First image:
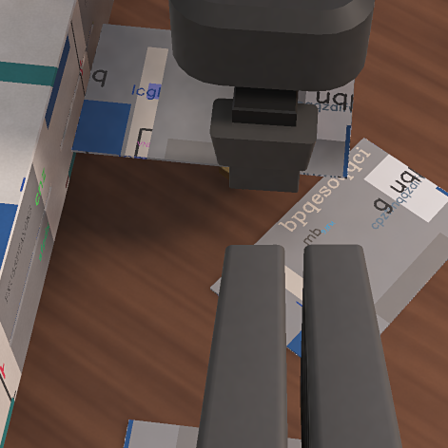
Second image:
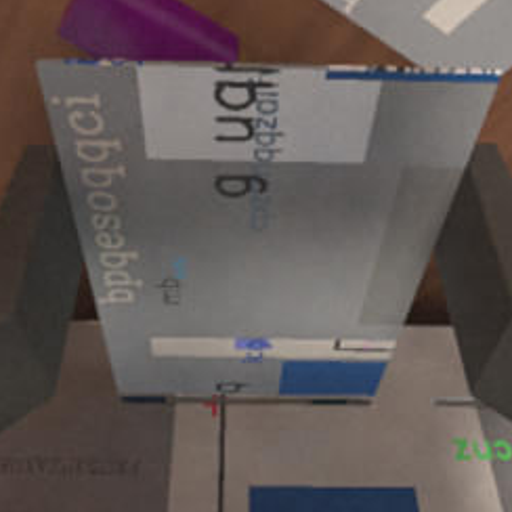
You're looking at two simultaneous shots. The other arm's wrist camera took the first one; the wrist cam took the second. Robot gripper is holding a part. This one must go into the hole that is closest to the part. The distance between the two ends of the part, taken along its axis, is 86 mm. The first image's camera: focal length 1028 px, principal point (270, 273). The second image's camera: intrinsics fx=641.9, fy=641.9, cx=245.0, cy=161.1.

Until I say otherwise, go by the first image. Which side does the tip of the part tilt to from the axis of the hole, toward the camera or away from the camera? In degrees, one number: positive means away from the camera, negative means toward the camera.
0
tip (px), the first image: (87, 85)
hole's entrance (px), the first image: (77, 83)
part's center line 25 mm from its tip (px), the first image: (164, 92)
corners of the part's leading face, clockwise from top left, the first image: (101, 26), (102, 28), (72, 148), (72, 146)
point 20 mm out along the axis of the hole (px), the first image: (138, 89)
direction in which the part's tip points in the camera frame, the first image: [-0.99, -0.10, 0.02]
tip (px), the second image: (247, 393)
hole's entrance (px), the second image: (245, 399)
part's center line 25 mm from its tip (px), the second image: (251, 332)
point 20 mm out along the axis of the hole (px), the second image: (249, 354)
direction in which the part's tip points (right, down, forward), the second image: [-0.03, 0.70, 0.71]
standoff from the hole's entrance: 0.003 m
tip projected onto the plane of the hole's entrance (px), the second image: (246, 399)
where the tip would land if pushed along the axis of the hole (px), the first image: (77, 84)

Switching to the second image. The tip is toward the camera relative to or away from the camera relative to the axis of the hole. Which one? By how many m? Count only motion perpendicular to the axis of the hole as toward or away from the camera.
0.000 m
